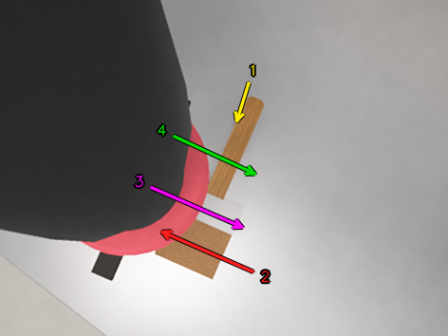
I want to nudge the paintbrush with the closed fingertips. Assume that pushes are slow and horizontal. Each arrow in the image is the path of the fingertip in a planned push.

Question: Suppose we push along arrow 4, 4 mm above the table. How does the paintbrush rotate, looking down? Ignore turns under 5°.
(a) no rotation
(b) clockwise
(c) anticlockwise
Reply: b
